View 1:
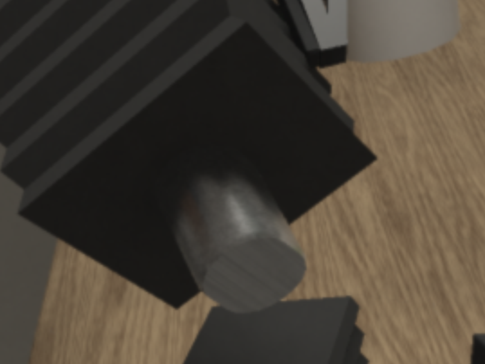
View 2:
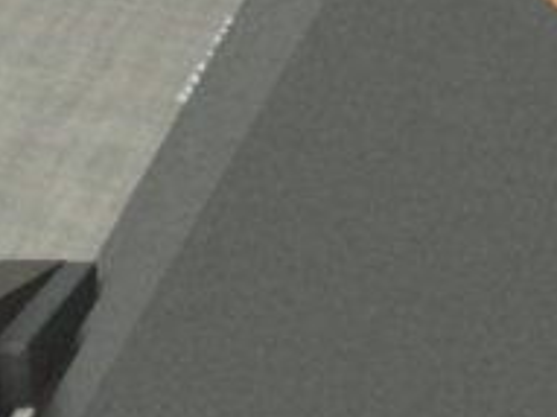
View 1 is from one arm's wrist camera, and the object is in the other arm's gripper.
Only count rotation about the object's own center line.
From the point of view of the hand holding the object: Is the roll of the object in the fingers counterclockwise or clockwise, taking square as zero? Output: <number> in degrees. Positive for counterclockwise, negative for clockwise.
-31
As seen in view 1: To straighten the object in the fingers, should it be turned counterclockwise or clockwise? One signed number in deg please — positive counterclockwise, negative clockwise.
-31
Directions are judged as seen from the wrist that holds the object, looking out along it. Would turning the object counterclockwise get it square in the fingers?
Yes
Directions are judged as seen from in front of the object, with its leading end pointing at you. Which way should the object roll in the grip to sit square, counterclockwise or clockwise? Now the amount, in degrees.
Clockwise, 31 degrees
